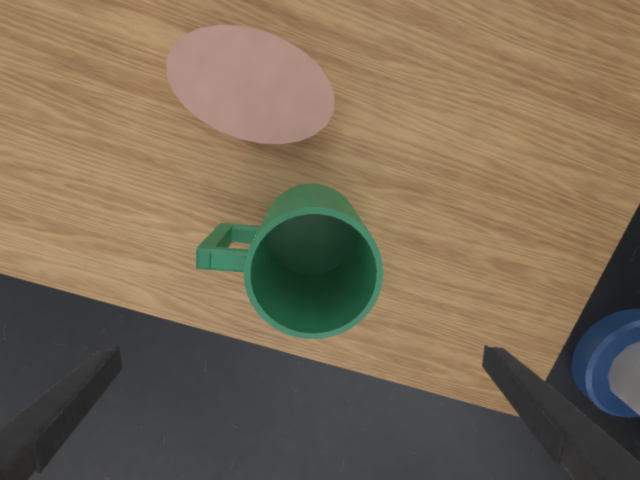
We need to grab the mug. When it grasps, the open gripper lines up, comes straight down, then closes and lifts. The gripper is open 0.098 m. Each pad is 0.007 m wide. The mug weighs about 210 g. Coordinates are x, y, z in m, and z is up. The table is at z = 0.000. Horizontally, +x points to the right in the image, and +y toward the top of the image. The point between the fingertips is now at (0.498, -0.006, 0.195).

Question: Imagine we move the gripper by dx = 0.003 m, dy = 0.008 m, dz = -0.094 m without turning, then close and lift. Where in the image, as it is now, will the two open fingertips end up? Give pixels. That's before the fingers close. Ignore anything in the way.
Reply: (210, 238) and (409, 239)

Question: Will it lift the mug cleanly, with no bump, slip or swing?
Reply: No.
